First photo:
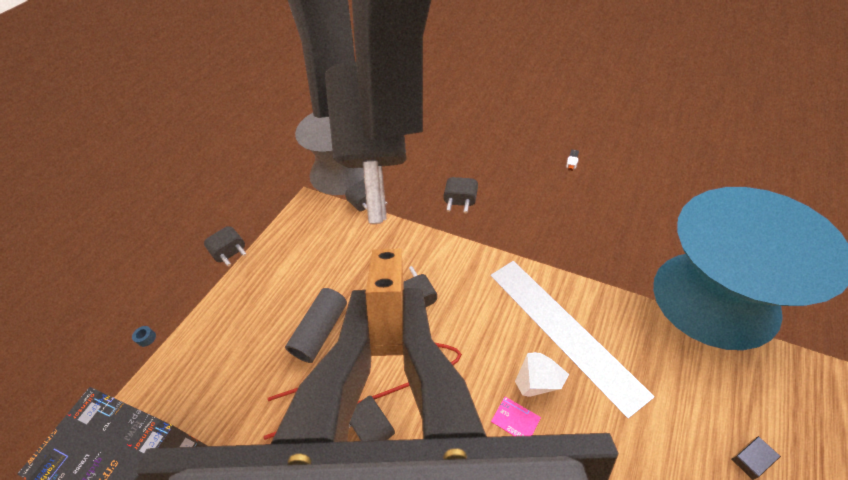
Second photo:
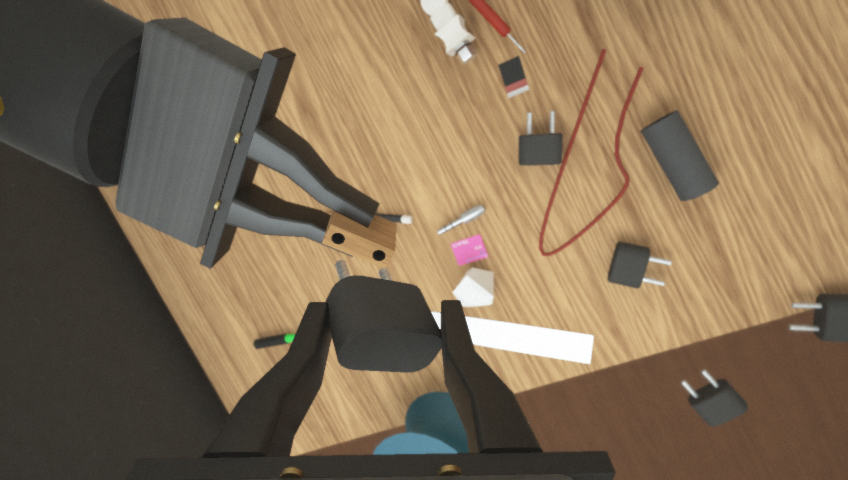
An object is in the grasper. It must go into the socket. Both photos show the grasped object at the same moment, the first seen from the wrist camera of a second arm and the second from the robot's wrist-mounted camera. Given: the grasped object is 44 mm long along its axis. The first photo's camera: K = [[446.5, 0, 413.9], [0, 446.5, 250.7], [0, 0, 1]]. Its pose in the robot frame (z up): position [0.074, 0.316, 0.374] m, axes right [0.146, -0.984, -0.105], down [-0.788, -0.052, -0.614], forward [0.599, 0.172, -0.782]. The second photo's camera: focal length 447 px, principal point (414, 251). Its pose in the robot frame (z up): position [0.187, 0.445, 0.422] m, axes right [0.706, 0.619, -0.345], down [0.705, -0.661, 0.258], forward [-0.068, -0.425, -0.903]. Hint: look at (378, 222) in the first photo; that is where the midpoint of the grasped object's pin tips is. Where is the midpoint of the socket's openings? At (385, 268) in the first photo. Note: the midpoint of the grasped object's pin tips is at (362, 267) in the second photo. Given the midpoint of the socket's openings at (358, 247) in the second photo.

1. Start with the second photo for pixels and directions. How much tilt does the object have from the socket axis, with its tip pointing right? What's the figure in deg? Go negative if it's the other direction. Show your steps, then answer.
Tip at (362, 267)
30 mm back along its center line: (382, 321)
If it were straight, that would be at (354, 317)
The difference has a component of 28.6 px right
At about 2.89 px/mm, that's 28.6 / 2.89 = 9.9 mm
Its back end leans asin(9.9 / 30) = 19° that way, so its tip points left
So: -19

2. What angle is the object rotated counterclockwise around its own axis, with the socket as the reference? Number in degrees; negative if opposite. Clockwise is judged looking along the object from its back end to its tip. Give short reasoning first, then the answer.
Across its tip, its midline runs from (335, 262) to (387, 272)
Matched to the socket, that would run from (335, 262) to (387, 272)
So it's rolled about 0°
So: 0

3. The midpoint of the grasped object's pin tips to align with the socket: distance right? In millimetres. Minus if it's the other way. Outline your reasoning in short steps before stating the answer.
Tip at (362, 267), socket at (358, 247)
Gap along the axis ≈ 15.2 mm
Pushed straight in, it lands at (365, 247)
Its miss has a component of 6.8 px right
Scale that way ≈ 2.35 px/mm
Offset = 6.8 / 2.35 = 2.9 mm
So: -2.9

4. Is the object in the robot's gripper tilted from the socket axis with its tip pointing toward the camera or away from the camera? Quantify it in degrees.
Toward, 2°

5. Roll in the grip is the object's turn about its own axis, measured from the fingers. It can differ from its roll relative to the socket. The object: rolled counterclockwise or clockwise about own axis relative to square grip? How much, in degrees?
Clockwise, 28°
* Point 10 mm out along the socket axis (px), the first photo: (383, 240)
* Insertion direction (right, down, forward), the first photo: [0.03, 0.90, 0.44]
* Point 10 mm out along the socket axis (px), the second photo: (356, 260)
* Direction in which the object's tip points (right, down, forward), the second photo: [-0.32, -0.60, 0.73]
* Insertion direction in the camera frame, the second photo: [0.00, -0.54, 0.84]
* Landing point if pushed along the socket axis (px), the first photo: (381, 264)
